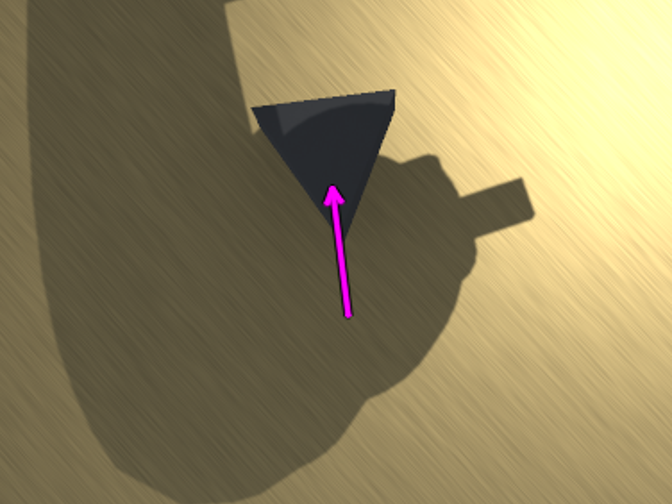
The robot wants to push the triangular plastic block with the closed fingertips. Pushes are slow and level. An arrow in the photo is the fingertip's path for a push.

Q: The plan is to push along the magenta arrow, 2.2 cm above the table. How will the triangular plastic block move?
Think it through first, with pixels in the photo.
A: The push goes from (348, 315) to (332, 188).
In the photo, it goes mostly up.
The center of mass is at (330, 151).
The push's line passes through the center of mass.
Pushing up, through the center of mass, slides it with almost no turn.
Answer: It slides along with almost no turn.
